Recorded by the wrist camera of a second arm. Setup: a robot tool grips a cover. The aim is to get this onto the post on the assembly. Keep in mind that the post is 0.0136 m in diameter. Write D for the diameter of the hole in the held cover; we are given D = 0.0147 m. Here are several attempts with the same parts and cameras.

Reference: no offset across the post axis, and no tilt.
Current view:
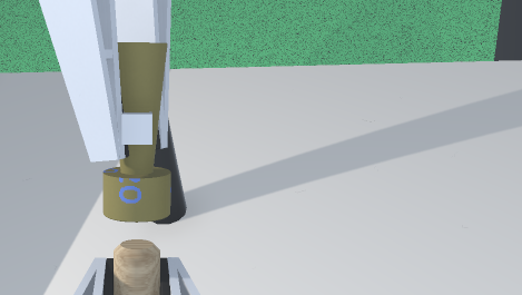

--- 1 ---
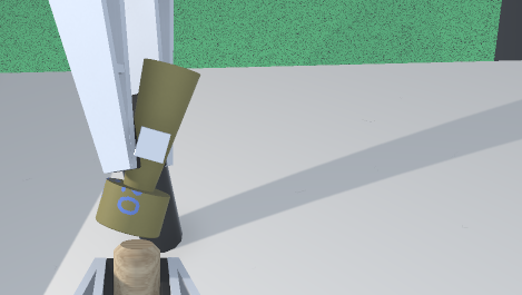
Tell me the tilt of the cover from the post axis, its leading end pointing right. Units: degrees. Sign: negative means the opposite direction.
-16
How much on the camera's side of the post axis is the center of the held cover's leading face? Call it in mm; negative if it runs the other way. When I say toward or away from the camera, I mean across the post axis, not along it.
-1.9
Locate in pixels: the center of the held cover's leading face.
[127, 227]
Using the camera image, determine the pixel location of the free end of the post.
[136, 244]

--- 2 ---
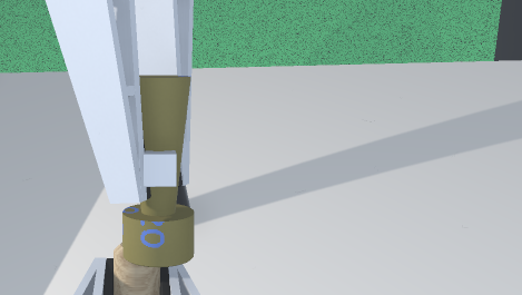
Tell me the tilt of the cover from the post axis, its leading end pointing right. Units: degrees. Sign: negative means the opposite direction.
0
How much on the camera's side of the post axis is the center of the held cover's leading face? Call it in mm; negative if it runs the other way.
10.6
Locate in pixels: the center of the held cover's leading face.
[158, 255]
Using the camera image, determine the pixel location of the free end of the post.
[136, 244]

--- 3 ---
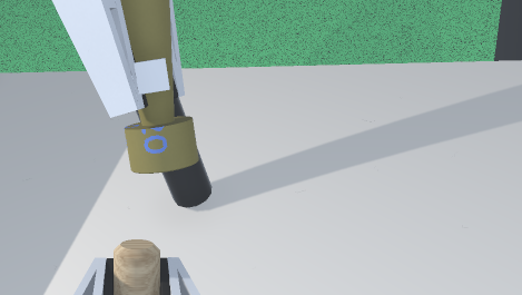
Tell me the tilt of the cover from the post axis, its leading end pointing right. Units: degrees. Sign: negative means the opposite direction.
9
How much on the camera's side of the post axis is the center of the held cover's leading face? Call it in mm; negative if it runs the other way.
2.1
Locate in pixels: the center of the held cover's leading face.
[164, 165]
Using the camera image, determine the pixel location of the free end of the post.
[136, 244]

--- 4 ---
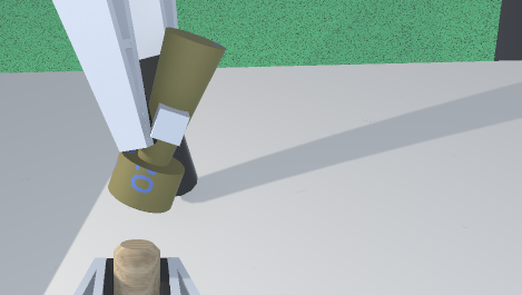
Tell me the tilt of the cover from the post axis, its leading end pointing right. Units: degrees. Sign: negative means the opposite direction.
-18
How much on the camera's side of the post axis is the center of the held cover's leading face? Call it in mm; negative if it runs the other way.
-2.3
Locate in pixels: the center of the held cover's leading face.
[139, 196]
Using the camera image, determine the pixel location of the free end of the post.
[136, 244]
